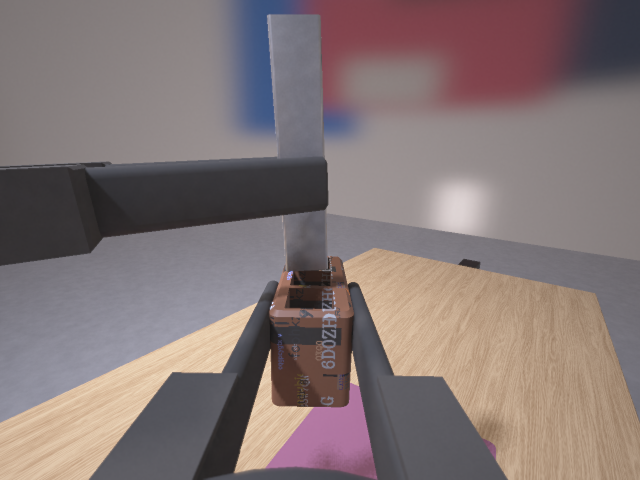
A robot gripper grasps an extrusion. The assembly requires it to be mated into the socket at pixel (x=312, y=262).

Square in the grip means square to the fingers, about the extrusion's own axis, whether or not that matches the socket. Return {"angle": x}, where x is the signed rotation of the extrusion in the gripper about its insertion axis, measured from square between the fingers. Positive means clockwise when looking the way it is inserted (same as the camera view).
{"angle": 19}
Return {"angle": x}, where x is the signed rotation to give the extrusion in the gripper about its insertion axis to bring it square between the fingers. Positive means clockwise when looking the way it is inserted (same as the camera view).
{"angle": -19}
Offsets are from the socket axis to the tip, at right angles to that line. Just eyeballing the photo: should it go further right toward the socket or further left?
It should go further right.
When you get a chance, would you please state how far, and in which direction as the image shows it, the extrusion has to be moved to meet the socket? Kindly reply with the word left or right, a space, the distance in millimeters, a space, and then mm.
right 4 mm
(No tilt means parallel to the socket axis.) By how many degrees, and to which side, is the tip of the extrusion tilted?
3° to the right
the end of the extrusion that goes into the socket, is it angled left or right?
right
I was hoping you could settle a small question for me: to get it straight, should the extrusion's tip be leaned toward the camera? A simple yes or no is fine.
Yes
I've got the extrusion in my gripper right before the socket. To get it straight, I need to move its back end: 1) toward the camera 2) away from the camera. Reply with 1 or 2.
2
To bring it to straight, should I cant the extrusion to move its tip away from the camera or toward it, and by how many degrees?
Tip toward the camera, 2°
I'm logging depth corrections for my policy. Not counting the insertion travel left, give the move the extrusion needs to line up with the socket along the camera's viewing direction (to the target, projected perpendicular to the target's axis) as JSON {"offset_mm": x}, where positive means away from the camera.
{"offset_mm": 26}
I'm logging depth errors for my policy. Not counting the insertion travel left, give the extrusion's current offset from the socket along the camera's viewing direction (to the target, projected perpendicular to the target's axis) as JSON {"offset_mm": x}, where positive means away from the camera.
{"offset_mm": -26}
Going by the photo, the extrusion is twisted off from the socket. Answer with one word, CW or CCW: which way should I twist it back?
CW
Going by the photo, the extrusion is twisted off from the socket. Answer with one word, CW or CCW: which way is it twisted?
CCW
